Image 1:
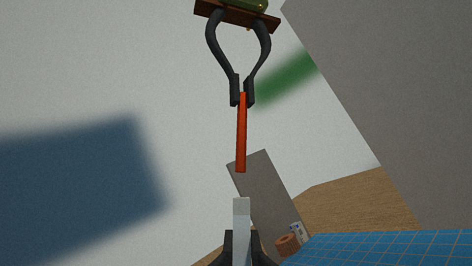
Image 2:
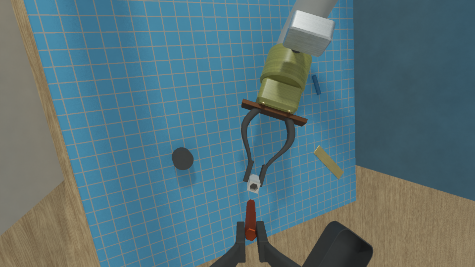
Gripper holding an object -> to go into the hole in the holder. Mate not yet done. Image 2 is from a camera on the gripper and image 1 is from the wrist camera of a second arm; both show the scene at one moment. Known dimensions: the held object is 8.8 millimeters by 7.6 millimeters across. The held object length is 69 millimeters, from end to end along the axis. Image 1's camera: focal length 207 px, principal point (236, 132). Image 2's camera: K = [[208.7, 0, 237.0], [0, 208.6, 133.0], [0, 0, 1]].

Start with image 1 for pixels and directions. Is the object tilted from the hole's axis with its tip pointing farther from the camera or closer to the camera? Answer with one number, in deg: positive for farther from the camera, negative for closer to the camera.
1
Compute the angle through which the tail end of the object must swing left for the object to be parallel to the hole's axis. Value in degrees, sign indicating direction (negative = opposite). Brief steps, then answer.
Tip at (240, 172)
50 mm back along its center line: (242, 113)
If it were straight, that would be at (240, 114)
The difference has a component of 2.0 px right
At about 1.15 px/mm, that's 2.0 / 1.15 = 1.7 mm
Its tail end leans asin(1.7 / 50) = 2° that way, so its tip points left
Answer: 2
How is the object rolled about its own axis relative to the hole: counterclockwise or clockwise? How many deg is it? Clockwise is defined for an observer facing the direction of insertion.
Hard to tell from this view: somewhere between 12° clockwise and 18° counterclockwise. I'd look again from closer, or from another side.
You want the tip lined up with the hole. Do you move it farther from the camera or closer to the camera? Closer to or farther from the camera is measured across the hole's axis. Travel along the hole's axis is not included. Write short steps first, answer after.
Image 1: tip at (240, 172), hole at (241, 197)
Image 2: tip at (251, 203), hole at (253, 187)
Let g be the gap along the axis, d the offset away from image 1's camera, and s the offset to the right in image 1
s ≈ -0.5 mm
In image 1 it looks 19.0 mm out along the axis: 1.0 g + 0.04 d = 19.0
In image 2 it looks 15.0 mm out along the axis: 0.26 g + 0.86 d - 0.43 s = 15.0
Solving: g = 18.5 mm, d = 11.6 mm
Answer: closer
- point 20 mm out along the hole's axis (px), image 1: (241, 169)
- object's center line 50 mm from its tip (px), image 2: (250, 223)
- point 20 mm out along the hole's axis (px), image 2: (254, 192)
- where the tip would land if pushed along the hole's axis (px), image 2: (250, 197)
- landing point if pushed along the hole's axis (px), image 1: (240, 196)
